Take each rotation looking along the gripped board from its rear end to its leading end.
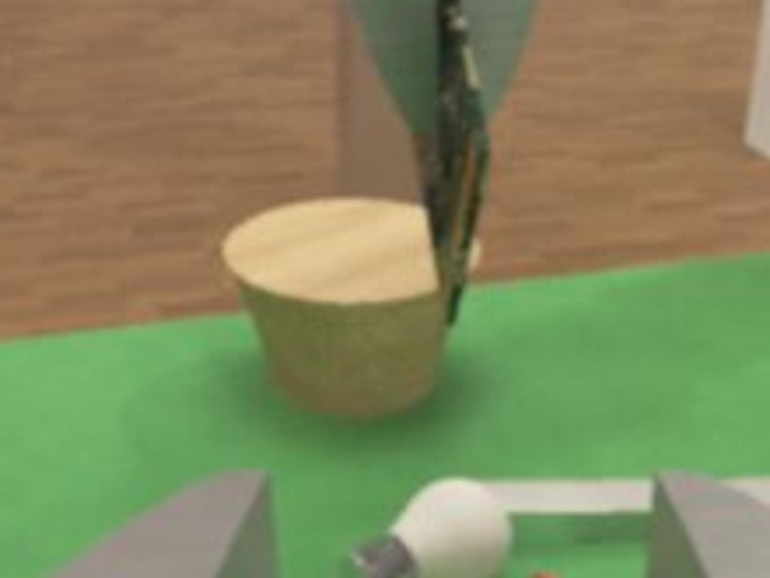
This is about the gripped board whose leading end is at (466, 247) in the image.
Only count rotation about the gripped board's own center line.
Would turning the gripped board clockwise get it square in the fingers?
Yes
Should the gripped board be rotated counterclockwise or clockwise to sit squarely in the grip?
Clockwise
